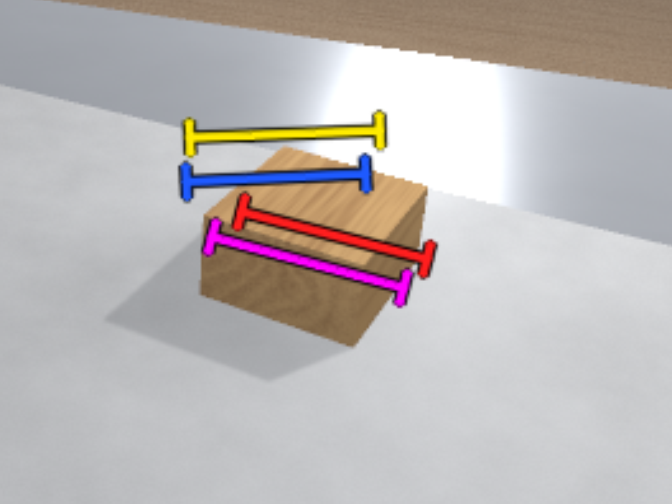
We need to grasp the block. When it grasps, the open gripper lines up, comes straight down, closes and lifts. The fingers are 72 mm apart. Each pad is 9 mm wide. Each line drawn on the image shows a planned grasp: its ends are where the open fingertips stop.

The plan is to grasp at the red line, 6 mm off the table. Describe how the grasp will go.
It's held firmly, and lifts cleanly.
